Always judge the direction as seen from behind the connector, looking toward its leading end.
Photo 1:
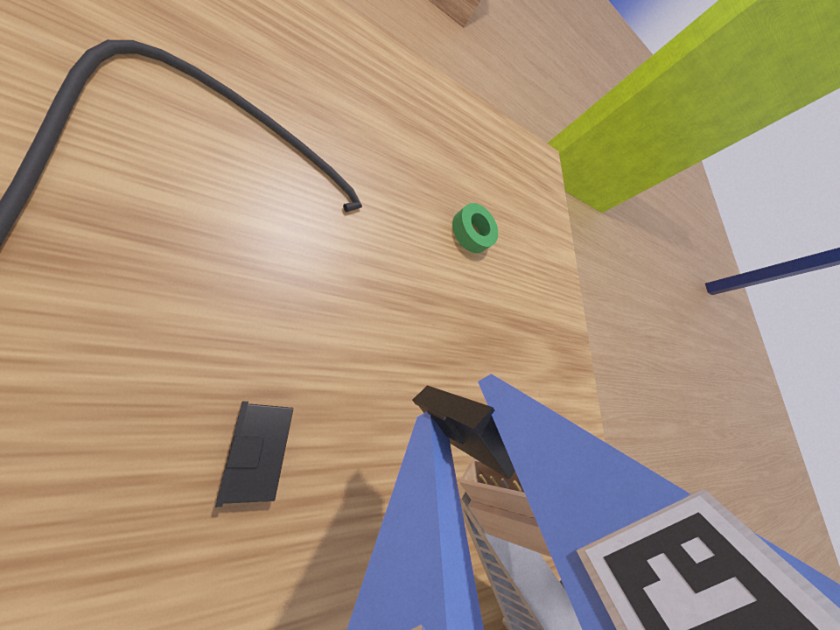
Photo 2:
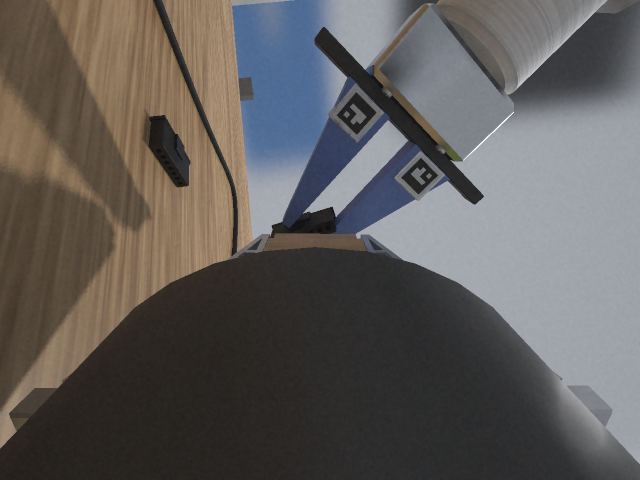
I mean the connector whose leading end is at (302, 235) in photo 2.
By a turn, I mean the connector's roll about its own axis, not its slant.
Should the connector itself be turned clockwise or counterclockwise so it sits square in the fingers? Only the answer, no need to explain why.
Clockwise

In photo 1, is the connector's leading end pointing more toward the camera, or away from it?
Away
